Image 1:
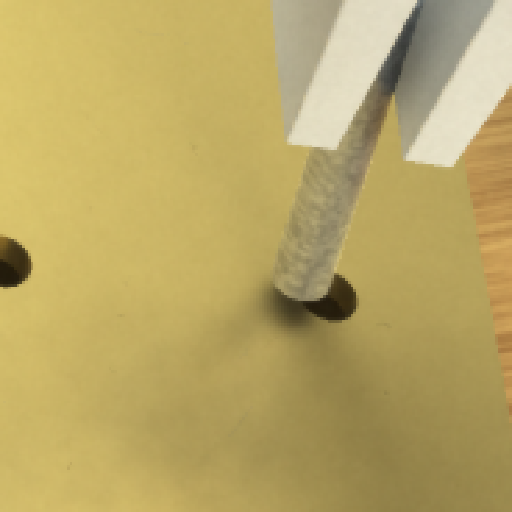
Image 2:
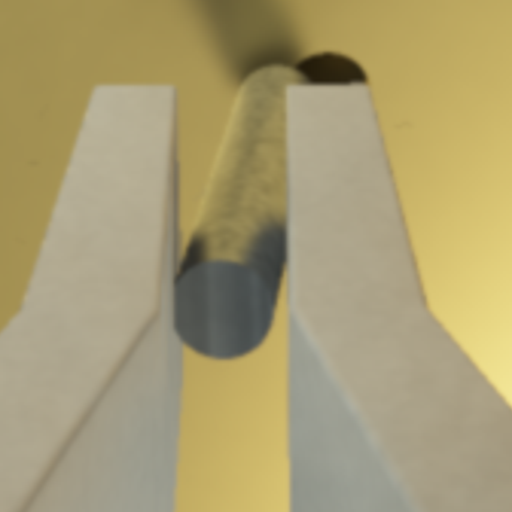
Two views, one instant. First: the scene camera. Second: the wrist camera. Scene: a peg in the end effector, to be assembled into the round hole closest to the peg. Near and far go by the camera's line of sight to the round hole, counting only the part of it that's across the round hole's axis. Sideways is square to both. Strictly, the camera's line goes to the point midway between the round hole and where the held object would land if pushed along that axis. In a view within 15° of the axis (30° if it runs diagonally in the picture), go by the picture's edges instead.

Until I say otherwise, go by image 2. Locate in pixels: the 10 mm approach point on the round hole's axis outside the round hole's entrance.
(331, 156)

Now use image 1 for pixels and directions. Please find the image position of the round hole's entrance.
(328, 295)

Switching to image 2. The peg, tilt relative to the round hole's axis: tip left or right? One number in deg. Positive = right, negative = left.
5

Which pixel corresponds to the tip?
(277, 105)

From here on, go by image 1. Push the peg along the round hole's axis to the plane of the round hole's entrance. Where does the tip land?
(293, 291)

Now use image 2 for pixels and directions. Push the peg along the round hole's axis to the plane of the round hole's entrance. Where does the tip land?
(277, 92)

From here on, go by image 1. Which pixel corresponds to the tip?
(300, 279)

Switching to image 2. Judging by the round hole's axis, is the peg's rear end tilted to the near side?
Yes

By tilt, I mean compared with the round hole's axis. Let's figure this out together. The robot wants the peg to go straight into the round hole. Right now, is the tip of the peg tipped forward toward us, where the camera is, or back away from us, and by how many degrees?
Back away from us, 9 degrees.

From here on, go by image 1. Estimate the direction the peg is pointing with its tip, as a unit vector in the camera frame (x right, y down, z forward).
[-0.24, 0.76, 0.60]

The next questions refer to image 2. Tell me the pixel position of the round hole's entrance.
(327, 90)

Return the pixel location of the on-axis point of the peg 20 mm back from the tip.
(251, 202)

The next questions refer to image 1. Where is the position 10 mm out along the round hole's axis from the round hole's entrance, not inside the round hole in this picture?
(362, 235)

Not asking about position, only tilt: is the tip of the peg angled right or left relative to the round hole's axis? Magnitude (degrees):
9 degrees right

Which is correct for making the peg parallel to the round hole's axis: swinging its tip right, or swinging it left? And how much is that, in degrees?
9 degrees left
